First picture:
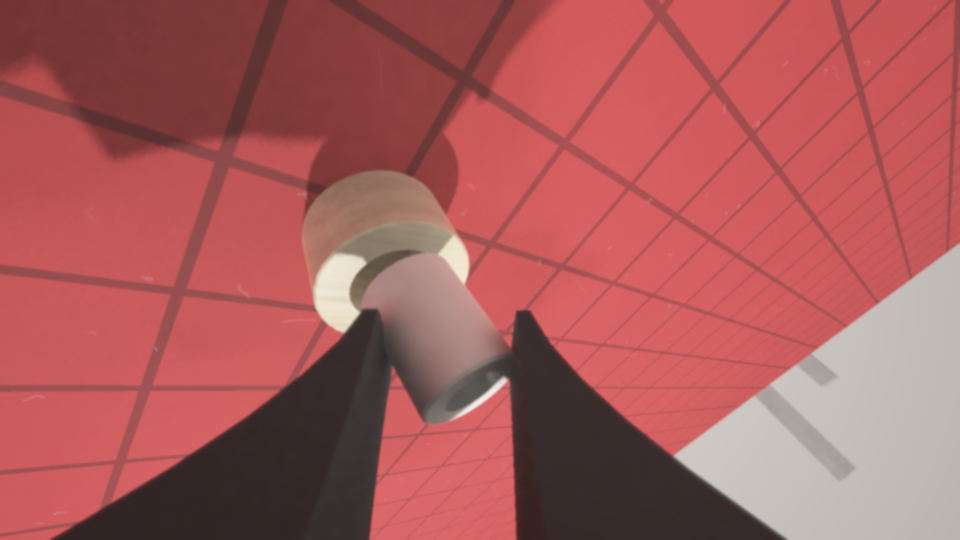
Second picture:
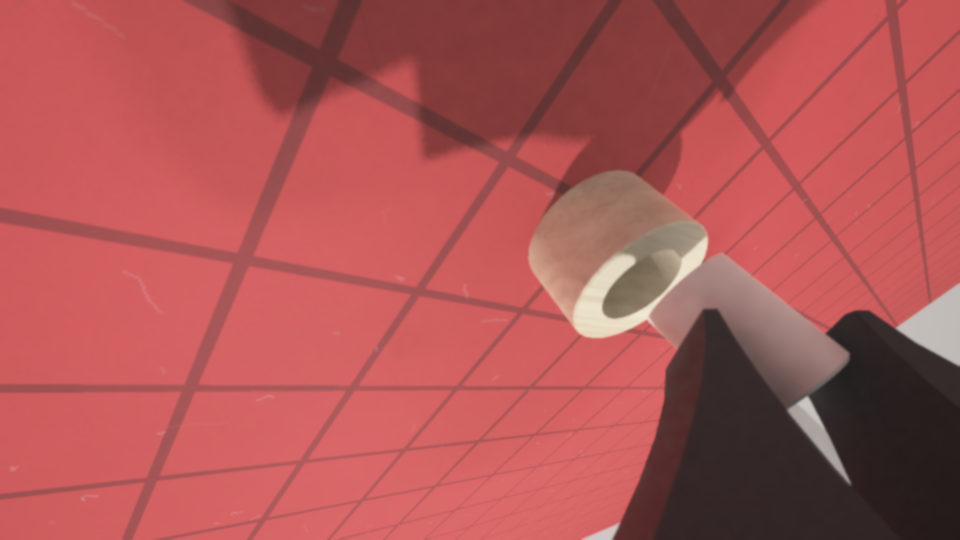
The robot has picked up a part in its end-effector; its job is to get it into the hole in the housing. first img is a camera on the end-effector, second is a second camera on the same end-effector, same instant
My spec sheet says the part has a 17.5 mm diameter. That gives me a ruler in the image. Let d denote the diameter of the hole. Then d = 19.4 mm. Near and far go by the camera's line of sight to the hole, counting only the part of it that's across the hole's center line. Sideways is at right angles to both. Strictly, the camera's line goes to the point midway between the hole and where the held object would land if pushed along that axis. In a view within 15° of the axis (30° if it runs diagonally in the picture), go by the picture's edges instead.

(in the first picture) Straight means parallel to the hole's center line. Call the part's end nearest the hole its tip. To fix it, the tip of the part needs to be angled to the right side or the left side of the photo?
It needs to be angled to the right side.

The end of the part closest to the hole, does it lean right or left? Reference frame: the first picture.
It leans left.

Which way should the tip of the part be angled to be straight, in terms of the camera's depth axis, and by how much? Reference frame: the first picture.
Away from the camera, 9°

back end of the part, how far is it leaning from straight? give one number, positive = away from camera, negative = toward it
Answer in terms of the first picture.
+9°

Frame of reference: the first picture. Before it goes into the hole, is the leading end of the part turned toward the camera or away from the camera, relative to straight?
toward

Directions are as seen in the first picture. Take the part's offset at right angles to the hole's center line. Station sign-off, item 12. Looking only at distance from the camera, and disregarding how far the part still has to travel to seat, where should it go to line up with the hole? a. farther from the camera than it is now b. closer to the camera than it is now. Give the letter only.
a
